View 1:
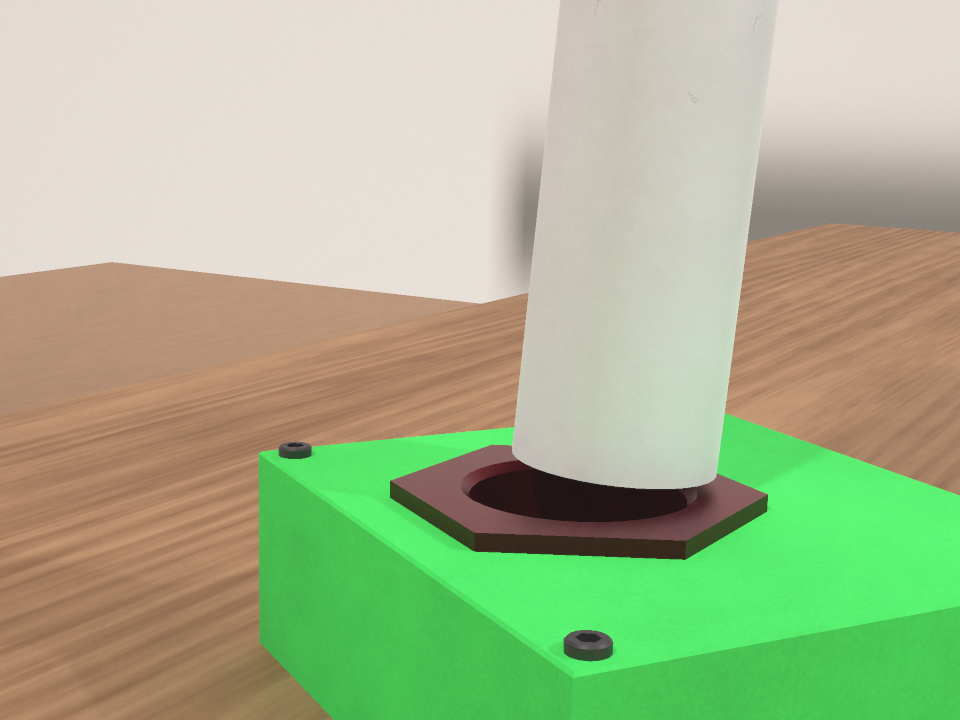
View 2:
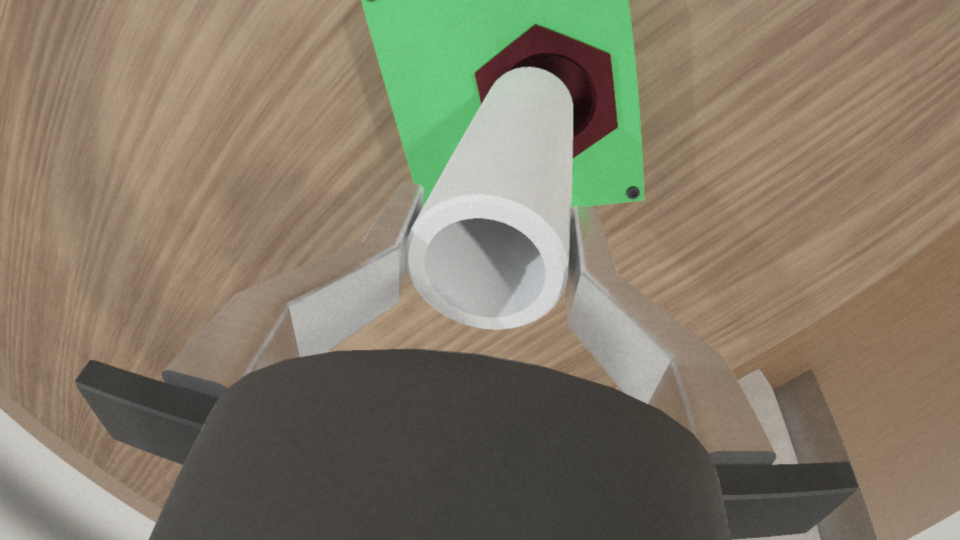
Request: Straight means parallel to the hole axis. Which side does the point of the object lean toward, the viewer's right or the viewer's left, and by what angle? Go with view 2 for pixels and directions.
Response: The viewer's right, 5°
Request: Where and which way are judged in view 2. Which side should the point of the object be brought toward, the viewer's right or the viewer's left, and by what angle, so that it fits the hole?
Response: The viewer's left, 5°
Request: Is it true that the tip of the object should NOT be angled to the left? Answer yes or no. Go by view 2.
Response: no
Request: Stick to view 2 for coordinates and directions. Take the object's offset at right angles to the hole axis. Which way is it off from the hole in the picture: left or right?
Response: Left
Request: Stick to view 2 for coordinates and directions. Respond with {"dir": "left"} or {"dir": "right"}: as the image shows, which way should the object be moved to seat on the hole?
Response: {"dir": "right"}
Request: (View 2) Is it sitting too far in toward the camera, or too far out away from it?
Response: Too far out away from it
